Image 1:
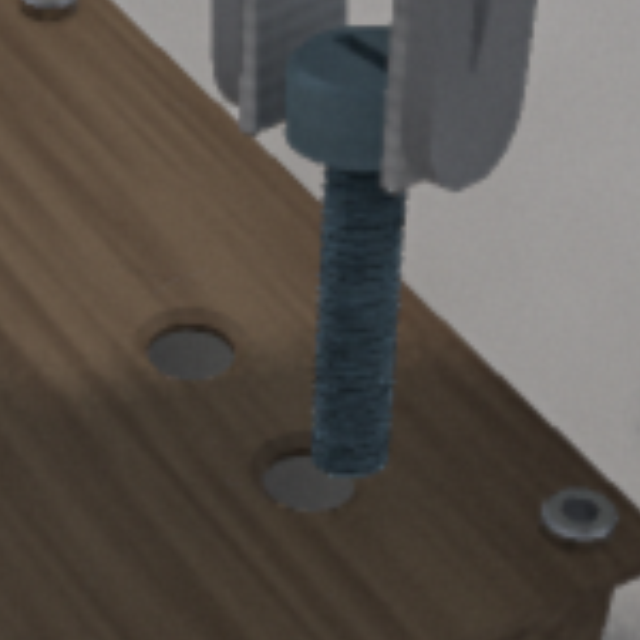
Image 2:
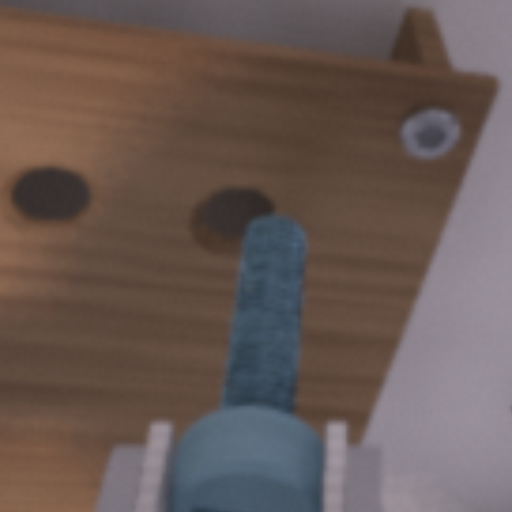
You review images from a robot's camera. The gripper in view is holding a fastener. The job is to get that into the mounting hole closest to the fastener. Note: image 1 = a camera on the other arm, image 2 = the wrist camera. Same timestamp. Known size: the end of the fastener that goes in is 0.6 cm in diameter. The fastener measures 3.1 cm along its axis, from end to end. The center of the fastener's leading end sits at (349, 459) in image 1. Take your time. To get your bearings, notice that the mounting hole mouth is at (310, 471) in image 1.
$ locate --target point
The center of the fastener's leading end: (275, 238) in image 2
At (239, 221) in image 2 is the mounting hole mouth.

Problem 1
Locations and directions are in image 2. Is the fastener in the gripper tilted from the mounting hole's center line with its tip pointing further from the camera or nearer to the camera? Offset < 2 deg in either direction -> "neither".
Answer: further

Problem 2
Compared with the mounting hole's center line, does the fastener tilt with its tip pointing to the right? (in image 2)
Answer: yes

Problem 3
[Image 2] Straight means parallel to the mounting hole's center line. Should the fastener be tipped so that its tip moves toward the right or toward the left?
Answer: Its tip should move toward the left.

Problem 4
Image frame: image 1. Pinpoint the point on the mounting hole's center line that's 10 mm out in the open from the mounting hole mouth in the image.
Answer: (322, 366)

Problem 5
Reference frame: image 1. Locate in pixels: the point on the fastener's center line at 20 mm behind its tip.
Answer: (363, 210)

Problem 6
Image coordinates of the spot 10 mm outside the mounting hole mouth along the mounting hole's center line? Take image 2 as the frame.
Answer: (244, 299)

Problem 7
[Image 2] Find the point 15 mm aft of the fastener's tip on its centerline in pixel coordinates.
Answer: (263, 355)

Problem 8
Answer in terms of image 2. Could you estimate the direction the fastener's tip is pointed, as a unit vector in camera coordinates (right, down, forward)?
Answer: [0.00, -0.49, 0.87]

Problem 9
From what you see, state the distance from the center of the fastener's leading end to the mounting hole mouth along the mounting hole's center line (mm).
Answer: 3

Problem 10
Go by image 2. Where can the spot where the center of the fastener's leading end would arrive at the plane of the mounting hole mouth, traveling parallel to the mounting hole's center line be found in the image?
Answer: (273, 216)

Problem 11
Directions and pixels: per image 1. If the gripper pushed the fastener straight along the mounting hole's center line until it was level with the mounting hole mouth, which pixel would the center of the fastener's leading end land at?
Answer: (345, 490)
